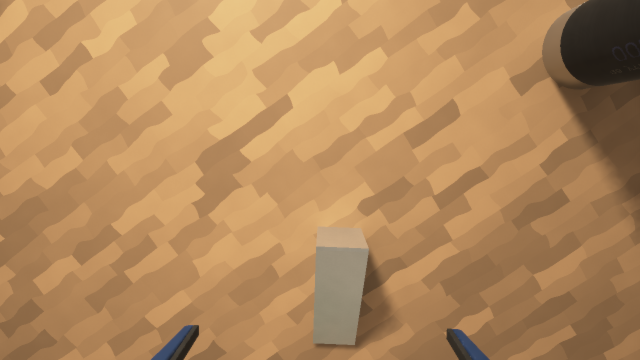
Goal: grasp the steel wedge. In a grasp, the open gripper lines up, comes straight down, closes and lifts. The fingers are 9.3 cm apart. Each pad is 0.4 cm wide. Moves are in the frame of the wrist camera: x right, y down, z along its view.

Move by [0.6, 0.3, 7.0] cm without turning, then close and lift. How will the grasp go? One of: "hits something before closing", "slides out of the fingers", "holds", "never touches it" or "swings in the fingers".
holds

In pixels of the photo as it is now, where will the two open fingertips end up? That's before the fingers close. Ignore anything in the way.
[252, 280] and [409, 281]

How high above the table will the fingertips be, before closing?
1.8 cm

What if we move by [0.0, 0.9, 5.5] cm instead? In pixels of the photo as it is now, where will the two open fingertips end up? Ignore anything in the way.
[236, 299] and [407, 301]

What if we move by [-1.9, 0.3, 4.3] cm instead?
[192, 297] and [375, 299]
